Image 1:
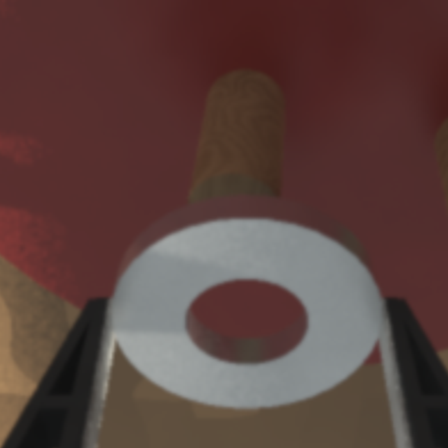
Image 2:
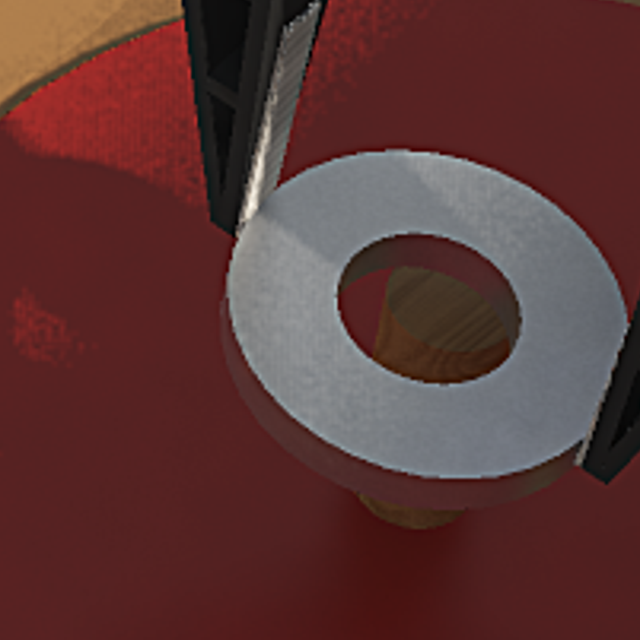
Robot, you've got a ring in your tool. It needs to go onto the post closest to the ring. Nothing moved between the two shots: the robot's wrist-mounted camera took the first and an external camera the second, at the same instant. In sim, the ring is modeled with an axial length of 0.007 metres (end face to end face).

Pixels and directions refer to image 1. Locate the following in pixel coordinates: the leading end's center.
(246,297)

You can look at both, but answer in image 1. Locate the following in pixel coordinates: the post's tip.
(233,211)

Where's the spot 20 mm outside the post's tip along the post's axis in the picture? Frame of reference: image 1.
(226,279)

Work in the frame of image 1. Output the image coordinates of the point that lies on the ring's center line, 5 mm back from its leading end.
(246,315)

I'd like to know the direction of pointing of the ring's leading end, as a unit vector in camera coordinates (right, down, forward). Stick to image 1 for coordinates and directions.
[0.00, -0.66, 0.75]

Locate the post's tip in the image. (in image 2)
(453,298)

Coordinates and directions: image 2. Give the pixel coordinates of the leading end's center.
(418,340)

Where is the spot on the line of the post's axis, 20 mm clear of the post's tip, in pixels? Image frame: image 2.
(475,204)

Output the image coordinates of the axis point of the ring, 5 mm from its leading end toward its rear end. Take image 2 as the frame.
(425,318)

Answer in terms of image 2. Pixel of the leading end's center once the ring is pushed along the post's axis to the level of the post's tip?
(410,379)

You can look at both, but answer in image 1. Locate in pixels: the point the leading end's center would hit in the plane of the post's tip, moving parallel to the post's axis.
(249,270)

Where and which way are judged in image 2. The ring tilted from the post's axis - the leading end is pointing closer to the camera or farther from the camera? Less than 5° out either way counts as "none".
none

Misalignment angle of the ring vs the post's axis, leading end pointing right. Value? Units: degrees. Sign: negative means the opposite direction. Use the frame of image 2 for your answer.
-3

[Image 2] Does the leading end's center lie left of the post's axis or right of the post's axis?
left

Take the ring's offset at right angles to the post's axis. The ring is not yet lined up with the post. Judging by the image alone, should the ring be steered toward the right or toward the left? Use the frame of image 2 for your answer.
Toward the right

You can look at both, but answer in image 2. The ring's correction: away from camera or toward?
Away from the camera.

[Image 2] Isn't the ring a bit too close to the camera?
Yes

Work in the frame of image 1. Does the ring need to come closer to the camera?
Yes.
